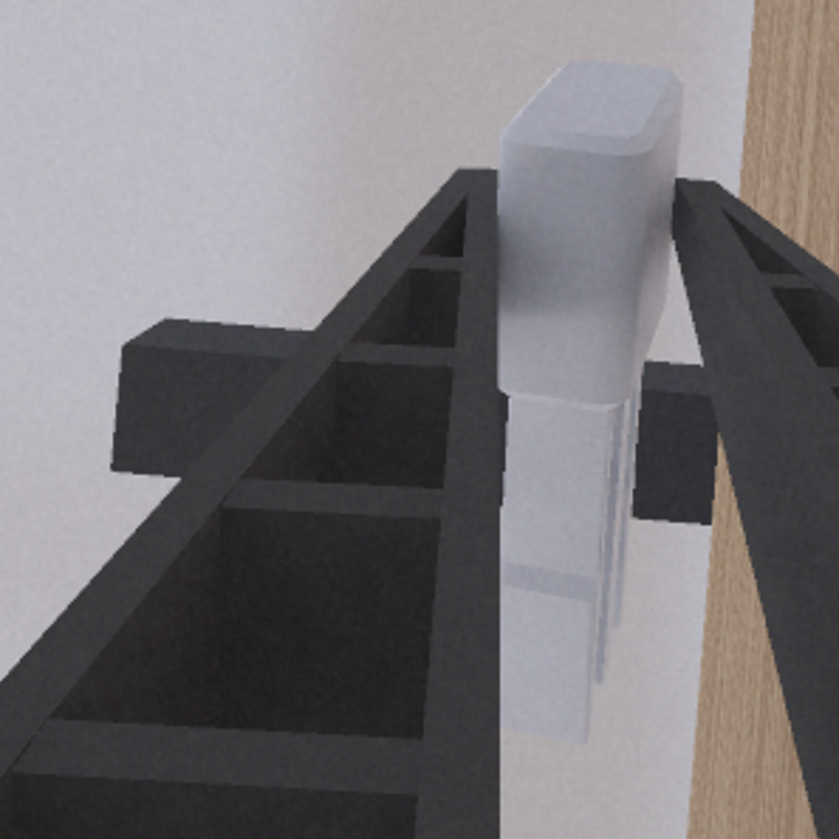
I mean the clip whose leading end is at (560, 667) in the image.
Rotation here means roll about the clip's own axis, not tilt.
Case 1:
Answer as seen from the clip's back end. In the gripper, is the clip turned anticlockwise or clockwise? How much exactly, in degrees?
13.7° clockwise

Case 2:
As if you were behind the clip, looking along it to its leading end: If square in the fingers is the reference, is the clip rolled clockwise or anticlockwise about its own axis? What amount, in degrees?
13.7° clockwise

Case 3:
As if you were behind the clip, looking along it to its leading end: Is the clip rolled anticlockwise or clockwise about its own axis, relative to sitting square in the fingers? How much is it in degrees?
13.7° clockwise

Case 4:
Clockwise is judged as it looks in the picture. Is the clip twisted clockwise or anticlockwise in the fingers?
Clockwise
